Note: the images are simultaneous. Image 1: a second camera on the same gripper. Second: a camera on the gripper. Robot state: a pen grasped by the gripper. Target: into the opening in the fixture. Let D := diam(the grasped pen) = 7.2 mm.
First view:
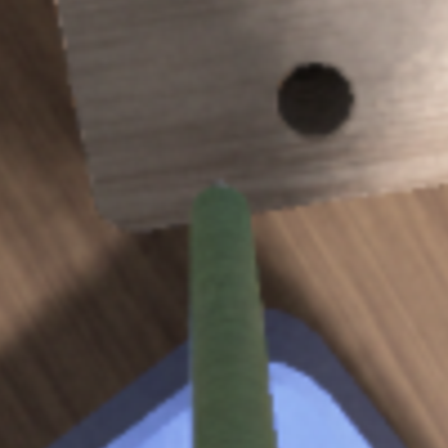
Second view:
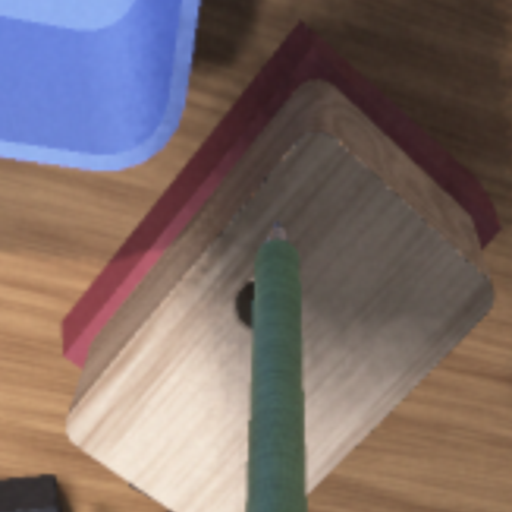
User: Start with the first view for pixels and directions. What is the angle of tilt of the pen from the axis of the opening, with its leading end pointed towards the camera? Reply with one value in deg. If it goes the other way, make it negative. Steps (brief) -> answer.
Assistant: If it were straight, the pen would be seen about 17° from end-on
It's seen about 15° from end-on
Its back end leans 17 - 15 = 2° closer to the camera, so its leading end points farther from the camera
So: -2
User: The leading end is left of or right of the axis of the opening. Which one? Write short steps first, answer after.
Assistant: Leading end at x=218, y=180, opening at x=315, y=101
Gap along the axis ≈ 1.6 mm
Pushed straight in, it lands at x=218, y=177
Its miss has a component of 105.5 px left
Scale that way ≈ 7.65 px/mm
Offset = 105.5 / 7.65 = 13.8 mm
So: left
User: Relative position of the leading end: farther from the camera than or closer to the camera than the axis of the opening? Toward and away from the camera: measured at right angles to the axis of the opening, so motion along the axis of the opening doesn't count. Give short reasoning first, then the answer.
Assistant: The first view: leading end at x=218, y=180, opening at x=315, y=101
The second view: leading end at x=277, y=222, opening at x=262, y=307
Let g be the gap along the axis, d the offset away from the first view's camera, and s the offset to the right in the first view
s ≈ -13.8 mm
In the first view it looks 7.0 mm out along the axis: 0.25 g + 0.96 d + 0.12 s = 7.0
In the second view it looks -14.2 mm out along the axis: 0.4 g - 0.56 d + 0.73 s = -14.2
Solving: g = 1.7 mm, d = 8.6 mm
So: farther
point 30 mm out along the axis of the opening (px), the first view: x=330, y=167
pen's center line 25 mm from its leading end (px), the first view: x=221, y=235
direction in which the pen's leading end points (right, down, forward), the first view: [-0.02, -0.31, 0.95]
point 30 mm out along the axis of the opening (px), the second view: x=257, y=384
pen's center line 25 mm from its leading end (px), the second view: x=277, y=285
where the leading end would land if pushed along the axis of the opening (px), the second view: x=278, y=219
